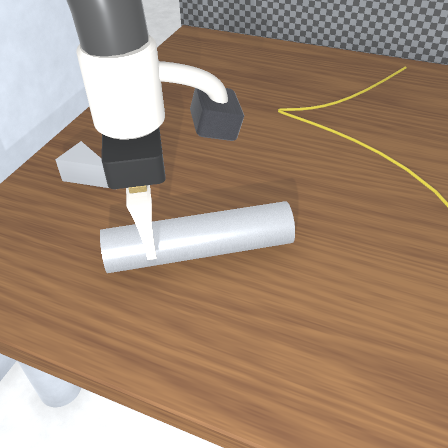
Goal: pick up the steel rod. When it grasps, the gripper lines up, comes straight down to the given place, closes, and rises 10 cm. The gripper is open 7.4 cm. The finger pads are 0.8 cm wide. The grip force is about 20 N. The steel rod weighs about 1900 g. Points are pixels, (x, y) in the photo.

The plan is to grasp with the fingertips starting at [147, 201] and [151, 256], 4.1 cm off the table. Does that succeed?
No
